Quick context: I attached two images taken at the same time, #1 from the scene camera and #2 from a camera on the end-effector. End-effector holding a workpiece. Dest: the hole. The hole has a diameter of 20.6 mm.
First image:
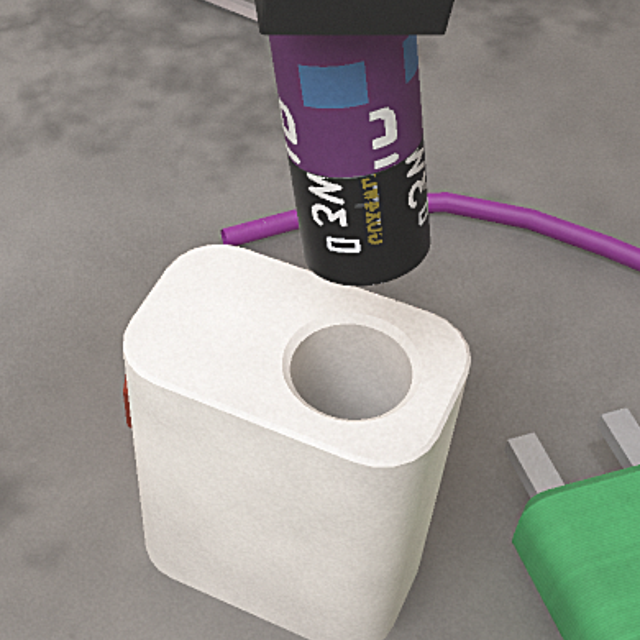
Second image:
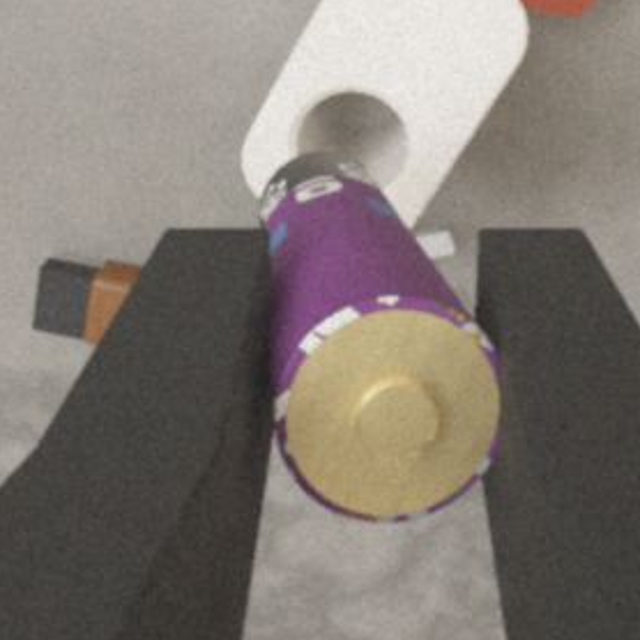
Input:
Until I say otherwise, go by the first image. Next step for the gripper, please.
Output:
Tilt the workpiece's tail end 11° right and 8° to the near side, pivoting on its tip. Shift the workpiece 3.0 mm to the far side. Then guide it straight in.
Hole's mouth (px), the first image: [351, 365]
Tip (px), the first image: [366, 248]
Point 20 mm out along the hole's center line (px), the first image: [361, 285]
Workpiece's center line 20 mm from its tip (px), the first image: [353, 129]
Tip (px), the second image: [320, 211]
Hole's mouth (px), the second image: [352, 148]
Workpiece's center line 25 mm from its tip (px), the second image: [338, 261]
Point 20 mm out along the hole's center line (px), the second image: [345, 188]
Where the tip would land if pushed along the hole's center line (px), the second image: [335, 144]
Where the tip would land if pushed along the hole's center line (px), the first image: [349, 379]
